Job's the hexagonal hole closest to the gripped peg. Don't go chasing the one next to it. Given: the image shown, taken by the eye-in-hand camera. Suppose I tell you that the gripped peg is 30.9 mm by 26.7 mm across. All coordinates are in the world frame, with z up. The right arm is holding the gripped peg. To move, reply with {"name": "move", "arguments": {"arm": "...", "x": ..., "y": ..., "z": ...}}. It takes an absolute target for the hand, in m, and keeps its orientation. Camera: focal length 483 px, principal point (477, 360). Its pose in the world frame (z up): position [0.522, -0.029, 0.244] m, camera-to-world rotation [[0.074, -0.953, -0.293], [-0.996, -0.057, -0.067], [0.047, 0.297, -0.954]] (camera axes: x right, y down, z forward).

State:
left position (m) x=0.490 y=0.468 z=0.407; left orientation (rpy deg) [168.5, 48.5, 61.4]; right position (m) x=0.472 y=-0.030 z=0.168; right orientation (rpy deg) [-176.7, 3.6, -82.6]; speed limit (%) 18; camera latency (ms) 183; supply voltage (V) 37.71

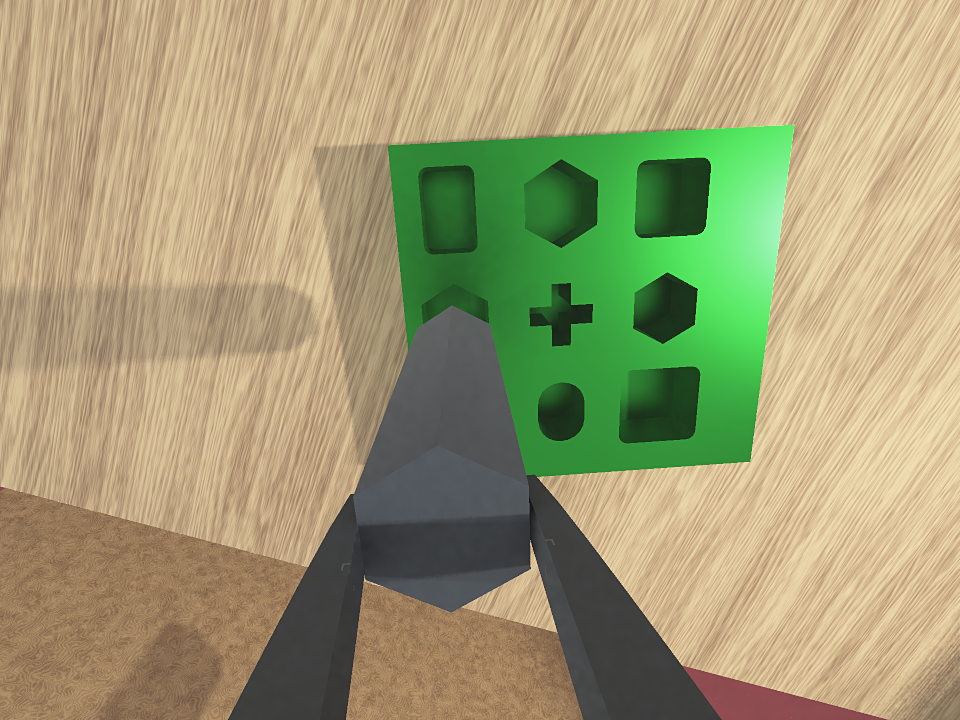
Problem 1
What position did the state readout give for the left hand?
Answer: x=0.490 y=0.468 z=0.407

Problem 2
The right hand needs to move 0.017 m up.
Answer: {"name": "move", "arguments": {"arm": "right", "x": 0.472, "y": -0.030, "z": 0.185}}
